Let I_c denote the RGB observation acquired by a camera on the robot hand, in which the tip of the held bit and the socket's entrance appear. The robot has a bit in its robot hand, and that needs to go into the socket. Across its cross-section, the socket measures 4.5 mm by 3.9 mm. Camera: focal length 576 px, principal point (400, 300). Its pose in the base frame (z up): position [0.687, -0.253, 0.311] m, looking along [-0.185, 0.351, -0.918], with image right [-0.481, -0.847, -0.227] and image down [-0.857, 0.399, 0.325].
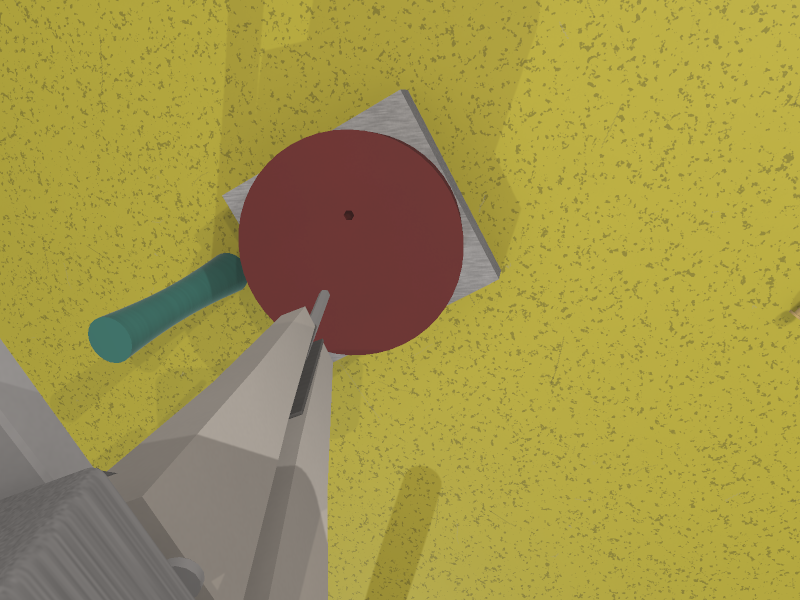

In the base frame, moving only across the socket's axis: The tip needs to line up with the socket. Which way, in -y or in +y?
-y
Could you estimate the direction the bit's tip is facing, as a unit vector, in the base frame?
[0.10, 0.21, -0.97]
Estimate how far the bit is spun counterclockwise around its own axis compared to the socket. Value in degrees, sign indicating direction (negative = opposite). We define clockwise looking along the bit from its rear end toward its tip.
-7
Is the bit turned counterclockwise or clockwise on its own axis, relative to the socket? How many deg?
clockwise, 7°
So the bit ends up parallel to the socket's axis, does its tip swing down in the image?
yes
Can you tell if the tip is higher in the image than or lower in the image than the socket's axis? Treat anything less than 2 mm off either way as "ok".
lower
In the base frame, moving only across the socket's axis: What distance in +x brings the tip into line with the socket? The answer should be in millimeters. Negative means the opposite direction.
19
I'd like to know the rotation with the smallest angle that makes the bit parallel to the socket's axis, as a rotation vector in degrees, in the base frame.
[-3, 6, 1]
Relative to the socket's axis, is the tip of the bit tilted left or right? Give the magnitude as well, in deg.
left, 5°
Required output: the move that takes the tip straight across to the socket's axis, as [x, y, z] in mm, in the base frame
[19.2, -12.4, -2.0]
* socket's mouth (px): (348, 215)
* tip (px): (324, 294)
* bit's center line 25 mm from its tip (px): (314, 319)
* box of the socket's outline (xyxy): [343, 210, 353, 220]
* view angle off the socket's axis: 12°
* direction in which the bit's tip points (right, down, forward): [0.00, -0.32, 0.95]
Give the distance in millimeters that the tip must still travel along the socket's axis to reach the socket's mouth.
Unclear from nearly end-on: probably 28 to 54 mm. A side view would help.
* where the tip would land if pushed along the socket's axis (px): (346, 269)
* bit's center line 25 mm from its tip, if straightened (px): (307, 314)
